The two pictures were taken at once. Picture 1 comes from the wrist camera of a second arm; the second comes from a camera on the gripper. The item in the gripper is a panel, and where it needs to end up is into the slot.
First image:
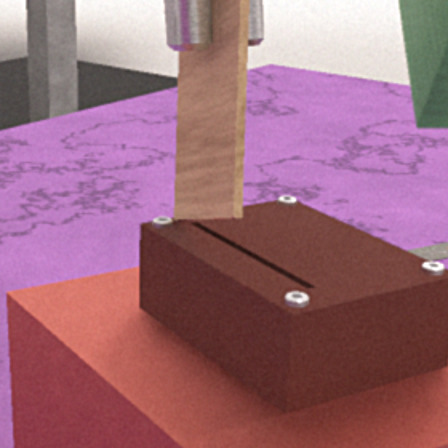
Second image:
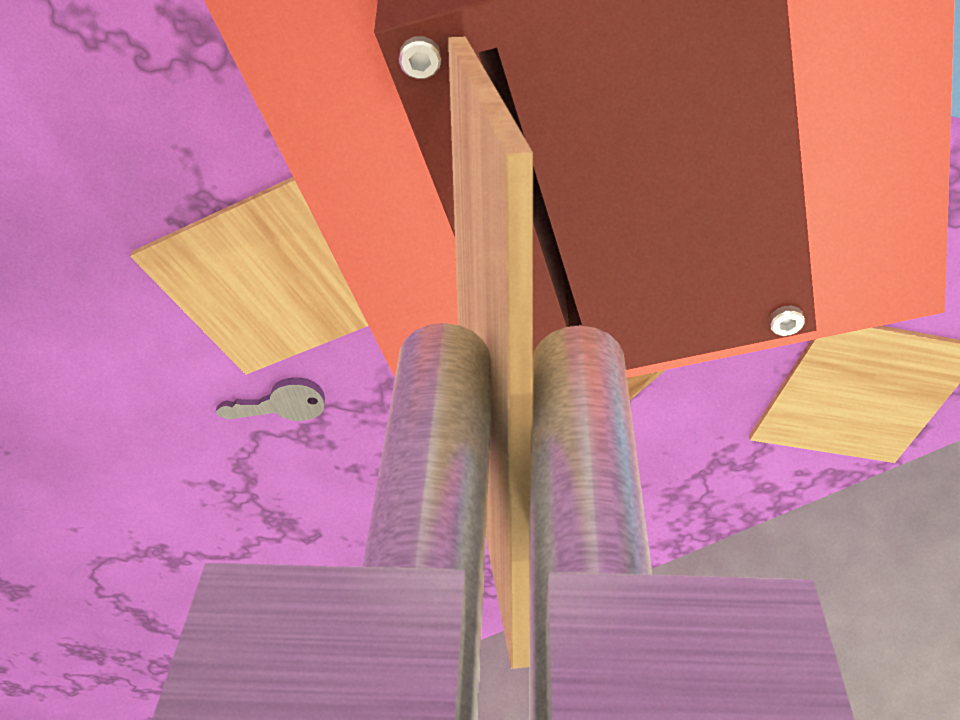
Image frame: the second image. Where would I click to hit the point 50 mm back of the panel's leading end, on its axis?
(501, 373)

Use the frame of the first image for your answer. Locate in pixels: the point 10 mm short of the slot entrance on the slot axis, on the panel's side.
(249, 221)

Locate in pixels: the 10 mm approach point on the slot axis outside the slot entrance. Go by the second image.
(541, 247)

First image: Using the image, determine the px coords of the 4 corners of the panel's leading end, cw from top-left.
(173, 220), (233, 217), (242, 218), (181, 220)

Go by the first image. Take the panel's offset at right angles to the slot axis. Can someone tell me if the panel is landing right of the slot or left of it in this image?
It's landing left of it.

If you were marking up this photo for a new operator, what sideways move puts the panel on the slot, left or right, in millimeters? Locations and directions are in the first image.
Right, 13.3 mm

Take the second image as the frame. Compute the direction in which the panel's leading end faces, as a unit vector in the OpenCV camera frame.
[-0.11, -0.44, 0.89]

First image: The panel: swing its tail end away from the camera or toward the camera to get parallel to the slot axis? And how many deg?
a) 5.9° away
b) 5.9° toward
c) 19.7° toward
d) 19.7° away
c

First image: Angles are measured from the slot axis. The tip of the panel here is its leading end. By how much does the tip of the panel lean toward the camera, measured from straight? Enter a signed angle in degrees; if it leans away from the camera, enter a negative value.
19.7°

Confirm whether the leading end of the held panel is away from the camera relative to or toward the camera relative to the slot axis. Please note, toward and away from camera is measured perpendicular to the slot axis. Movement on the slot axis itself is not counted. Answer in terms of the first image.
toward

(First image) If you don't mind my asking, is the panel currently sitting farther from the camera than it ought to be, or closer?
closer

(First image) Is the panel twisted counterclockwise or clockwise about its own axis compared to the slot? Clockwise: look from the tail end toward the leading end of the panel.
clockwise

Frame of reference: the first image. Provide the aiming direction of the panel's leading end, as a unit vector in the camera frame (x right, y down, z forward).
[-0.03, 1.00, 0.06]

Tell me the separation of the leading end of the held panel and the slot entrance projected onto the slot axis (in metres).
0.0104 m

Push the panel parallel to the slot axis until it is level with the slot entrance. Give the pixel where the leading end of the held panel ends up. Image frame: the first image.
(203, 252)

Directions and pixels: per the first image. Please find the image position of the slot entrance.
(247, 252)

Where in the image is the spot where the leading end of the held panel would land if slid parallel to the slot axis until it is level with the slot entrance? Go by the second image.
(462, 197)

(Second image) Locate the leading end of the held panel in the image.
(462, 235)

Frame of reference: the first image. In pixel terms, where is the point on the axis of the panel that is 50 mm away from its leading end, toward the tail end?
(210, 48)

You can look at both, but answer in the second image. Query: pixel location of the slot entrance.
(538, 210)

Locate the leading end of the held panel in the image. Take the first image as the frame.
(204, 219)

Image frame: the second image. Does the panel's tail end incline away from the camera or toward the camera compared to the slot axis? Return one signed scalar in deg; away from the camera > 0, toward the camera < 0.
-18.7

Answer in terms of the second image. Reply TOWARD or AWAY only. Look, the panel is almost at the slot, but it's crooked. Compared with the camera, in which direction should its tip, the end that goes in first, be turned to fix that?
TOWARD
